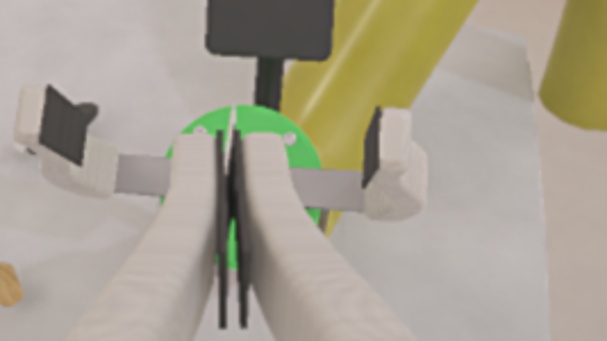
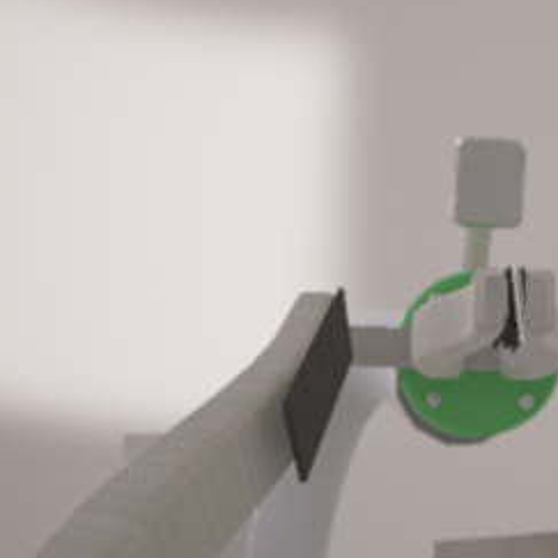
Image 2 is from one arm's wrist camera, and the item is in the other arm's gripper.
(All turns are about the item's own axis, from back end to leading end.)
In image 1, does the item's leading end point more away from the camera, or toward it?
away

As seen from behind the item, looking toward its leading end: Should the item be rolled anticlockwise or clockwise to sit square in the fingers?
anticlockwise

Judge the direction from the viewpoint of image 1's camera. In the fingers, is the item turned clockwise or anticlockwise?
clockwise

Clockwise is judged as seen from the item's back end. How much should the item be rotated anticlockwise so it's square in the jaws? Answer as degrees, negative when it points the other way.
7

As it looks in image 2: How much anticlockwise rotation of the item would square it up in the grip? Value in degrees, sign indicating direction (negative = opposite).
-7
